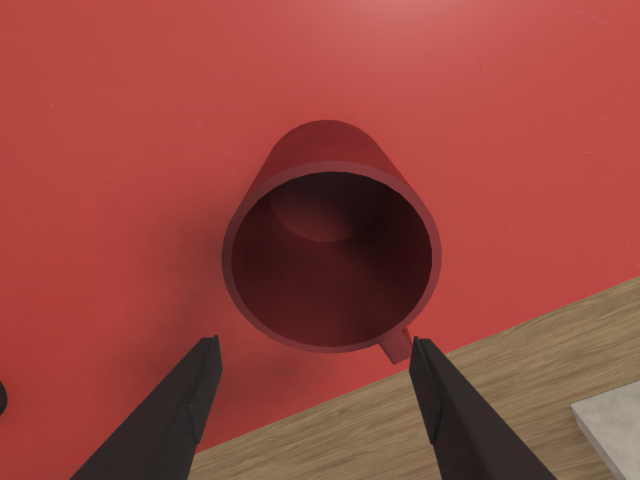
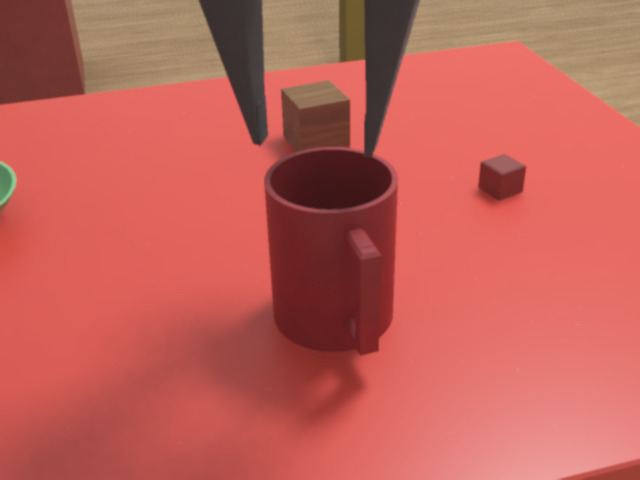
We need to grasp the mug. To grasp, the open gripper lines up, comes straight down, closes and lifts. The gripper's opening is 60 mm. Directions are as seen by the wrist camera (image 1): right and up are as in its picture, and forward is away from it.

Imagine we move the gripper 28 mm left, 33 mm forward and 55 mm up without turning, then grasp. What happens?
It's held firmly, and lifts cleanly.

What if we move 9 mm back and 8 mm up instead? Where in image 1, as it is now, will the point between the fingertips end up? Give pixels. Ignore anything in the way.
[315, 335]

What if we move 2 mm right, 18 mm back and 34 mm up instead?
[322, 246]

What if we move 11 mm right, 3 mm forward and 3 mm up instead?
[349, 339]

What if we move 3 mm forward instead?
[316, 350]
